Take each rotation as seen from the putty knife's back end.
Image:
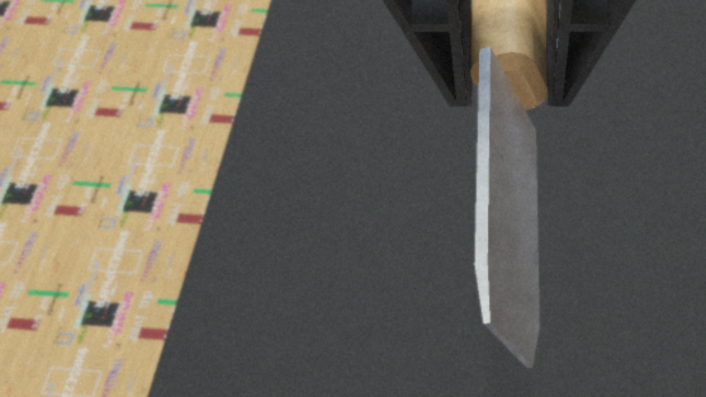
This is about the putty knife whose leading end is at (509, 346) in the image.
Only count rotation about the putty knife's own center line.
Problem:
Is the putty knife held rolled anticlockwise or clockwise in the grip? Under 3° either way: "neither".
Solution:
Clockwise
